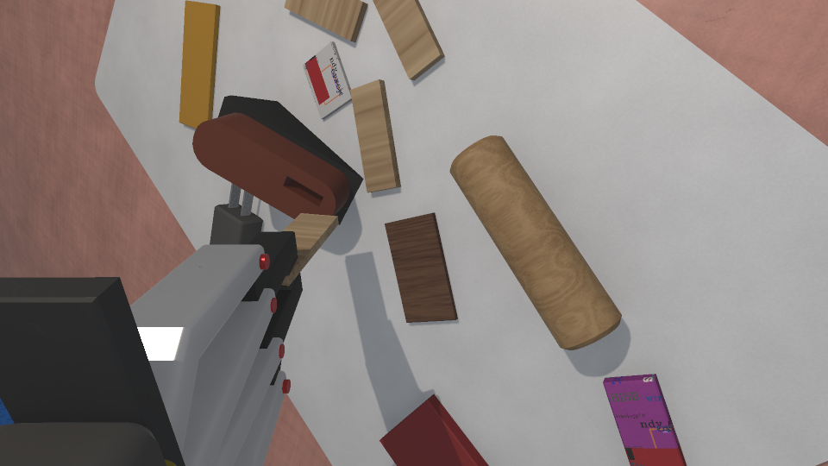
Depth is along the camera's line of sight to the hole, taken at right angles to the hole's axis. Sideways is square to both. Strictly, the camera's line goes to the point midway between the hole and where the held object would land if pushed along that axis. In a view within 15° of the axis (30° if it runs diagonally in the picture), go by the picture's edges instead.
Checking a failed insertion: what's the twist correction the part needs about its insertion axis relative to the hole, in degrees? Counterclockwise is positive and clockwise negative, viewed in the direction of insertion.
-29°
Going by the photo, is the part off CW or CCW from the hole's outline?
It's off 29° CCW.
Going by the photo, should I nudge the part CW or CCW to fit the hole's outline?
Nudge it 29° CW.
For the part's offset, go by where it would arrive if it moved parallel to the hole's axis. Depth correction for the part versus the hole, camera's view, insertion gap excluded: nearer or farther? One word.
farther
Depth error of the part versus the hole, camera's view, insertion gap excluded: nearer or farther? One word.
nearer
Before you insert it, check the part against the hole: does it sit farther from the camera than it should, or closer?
Closer
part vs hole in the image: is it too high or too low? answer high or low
low
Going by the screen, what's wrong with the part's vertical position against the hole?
It's low
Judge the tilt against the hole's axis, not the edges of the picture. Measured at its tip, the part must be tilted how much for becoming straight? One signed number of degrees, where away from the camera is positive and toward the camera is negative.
+3°
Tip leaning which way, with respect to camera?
Toward the camera.
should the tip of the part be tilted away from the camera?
yes
